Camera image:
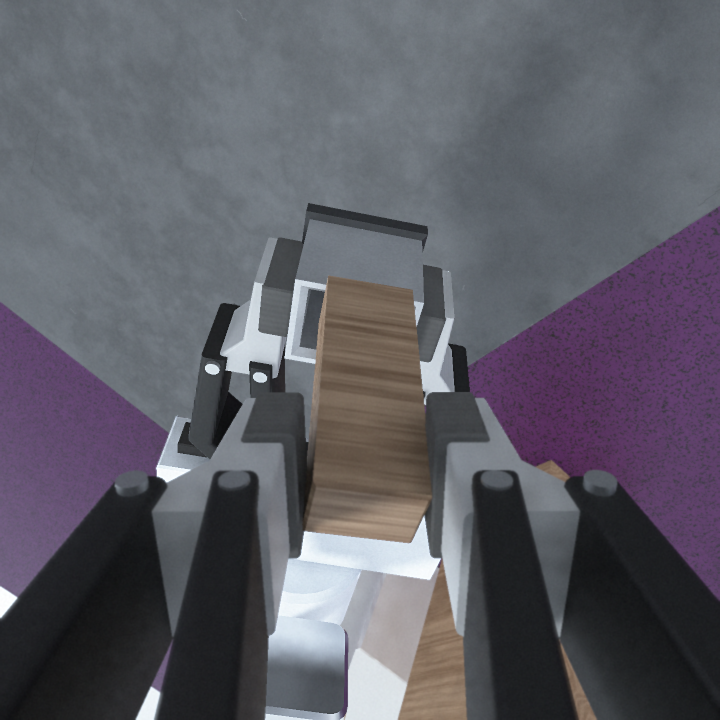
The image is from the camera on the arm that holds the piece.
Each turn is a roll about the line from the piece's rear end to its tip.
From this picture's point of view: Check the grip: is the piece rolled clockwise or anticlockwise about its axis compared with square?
Clockwise
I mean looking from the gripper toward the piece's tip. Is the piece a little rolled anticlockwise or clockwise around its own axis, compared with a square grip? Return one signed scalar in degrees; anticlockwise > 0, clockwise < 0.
-12
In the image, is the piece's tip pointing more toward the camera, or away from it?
Away
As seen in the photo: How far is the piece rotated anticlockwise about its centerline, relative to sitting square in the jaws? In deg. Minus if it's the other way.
-12
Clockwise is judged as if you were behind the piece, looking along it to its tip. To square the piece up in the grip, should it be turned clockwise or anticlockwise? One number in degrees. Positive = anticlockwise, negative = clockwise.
12
